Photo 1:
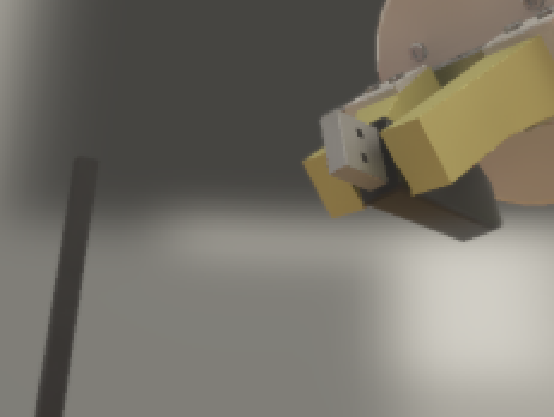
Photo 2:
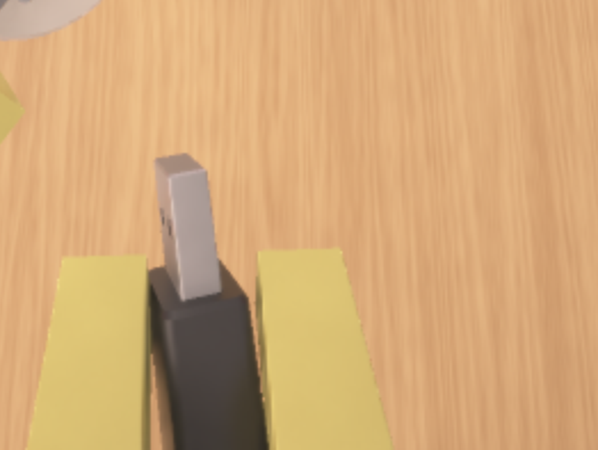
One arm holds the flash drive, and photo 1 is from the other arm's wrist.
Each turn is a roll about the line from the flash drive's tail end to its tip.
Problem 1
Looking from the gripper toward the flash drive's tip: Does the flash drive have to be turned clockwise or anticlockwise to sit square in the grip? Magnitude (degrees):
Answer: 11° anticlockwise
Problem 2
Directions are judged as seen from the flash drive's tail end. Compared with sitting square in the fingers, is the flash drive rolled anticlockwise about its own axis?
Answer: no
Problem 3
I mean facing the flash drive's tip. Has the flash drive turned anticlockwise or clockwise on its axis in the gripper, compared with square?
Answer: anticlockwise
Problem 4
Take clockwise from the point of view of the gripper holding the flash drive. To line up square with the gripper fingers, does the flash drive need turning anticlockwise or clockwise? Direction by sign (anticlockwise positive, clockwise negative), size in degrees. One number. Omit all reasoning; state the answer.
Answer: +11
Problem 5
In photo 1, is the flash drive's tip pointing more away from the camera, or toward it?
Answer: toward
